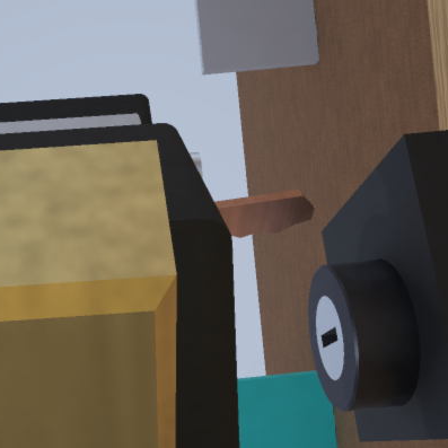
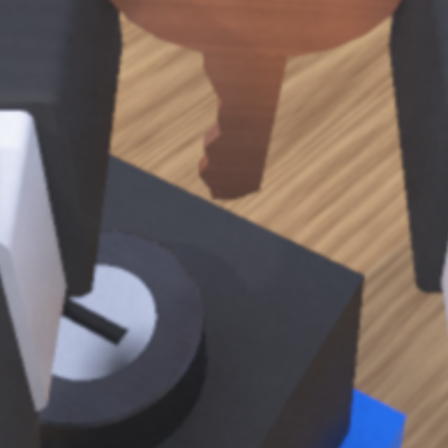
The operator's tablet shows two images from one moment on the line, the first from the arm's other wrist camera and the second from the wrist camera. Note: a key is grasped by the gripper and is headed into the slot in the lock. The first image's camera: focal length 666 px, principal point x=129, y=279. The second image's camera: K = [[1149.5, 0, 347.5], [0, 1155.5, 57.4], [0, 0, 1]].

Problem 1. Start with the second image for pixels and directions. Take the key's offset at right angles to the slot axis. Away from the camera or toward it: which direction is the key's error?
Away from the camera.
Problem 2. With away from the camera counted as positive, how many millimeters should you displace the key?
-14.6 mm
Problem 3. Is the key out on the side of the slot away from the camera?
Yes
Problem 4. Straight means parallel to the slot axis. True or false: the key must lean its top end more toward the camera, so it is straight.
False
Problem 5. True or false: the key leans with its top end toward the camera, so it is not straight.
True
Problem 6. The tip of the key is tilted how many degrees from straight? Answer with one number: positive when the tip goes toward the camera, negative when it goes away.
-12°
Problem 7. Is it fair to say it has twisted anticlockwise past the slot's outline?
Yes
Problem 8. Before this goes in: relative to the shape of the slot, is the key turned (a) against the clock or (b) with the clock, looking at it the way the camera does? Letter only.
a
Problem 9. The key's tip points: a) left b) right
a
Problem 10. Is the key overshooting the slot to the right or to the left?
right
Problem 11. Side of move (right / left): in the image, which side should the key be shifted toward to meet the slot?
Left
